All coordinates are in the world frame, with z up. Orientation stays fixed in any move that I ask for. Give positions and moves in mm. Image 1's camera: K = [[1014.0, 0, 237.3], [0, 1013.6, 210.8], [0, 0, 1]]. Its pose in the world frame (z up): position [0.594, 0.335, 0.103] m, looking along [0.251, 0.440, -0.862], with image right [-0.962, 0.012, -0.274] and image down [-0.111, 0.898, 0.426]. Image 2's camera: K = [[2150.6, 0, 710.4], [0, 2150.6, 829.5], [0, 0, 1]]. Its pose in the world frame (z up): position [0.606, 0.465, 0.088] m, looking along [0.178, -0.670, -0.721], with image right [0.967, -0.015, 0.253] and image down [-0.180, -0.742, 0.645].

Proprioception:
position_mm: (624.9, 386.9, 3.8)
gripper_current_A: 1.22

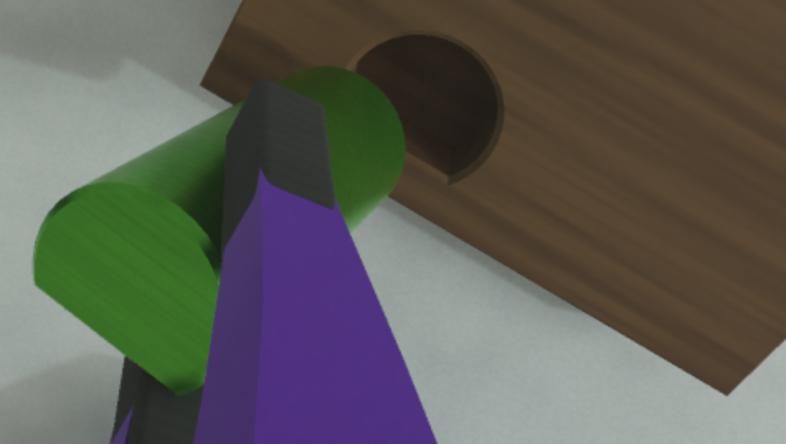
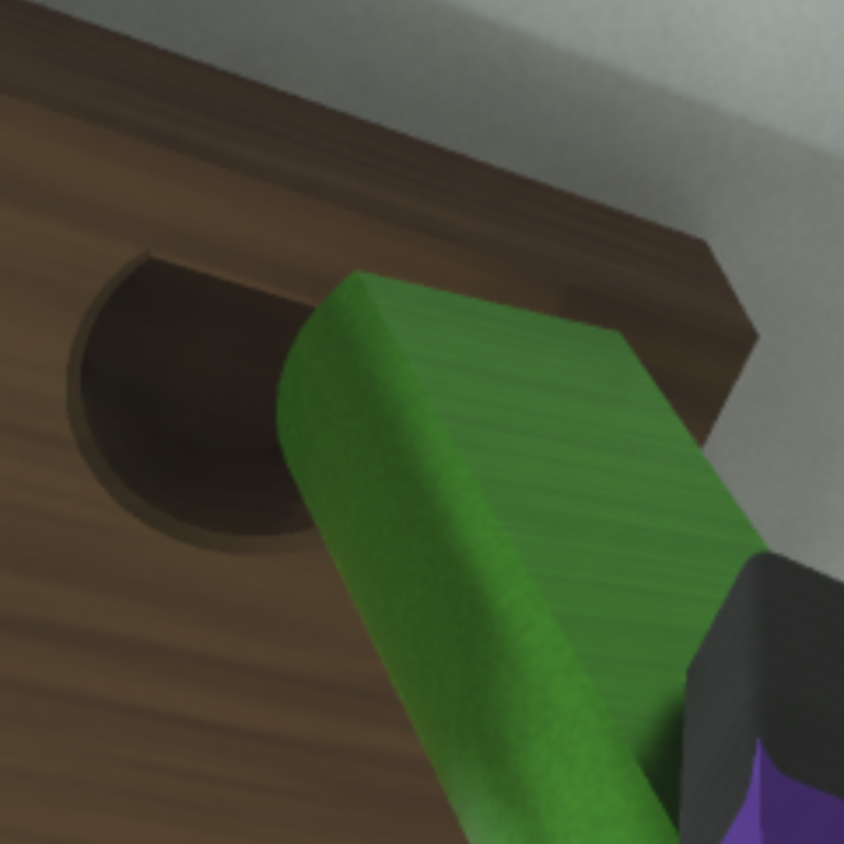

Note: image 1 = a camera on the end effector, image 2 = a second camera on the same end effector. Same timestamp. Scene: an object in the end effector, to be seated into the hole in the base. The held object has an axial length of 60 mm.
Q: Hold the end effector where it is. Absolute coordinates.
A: (624.9, 386.9, 3.8)
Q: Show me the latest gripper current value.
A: 1.22 A
